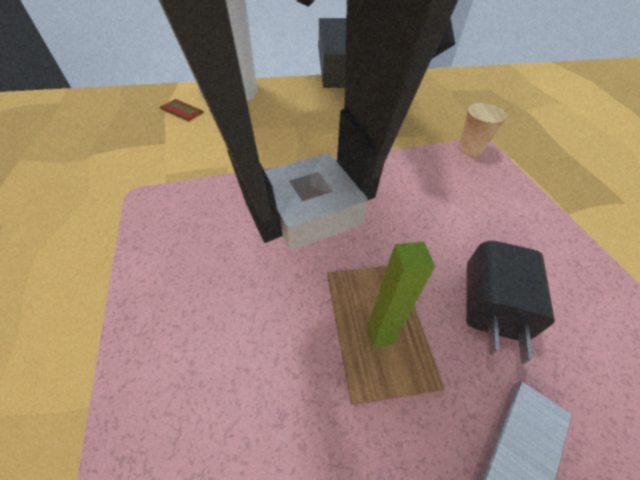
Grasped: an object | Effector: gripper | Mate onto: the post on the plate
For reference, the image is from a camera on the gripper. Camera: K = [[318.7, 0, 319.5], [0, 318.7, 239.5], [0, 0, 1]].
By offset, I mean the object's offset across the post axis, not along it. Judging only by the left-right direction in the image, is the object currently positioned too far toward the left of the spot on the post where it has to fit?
Yes
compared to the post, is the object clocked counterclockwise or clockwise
counterclockwise
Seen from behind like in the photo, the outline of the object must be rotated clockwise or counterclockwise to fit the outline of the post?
clockwise
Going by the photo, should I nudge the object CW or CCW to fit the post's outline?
Nudge it 18° CW.
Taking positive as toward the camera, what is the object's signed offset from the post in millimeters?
-8.3 mm
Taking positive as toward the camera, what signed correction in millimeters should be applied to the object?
+8.3 mm
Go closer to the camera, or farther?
Closer.
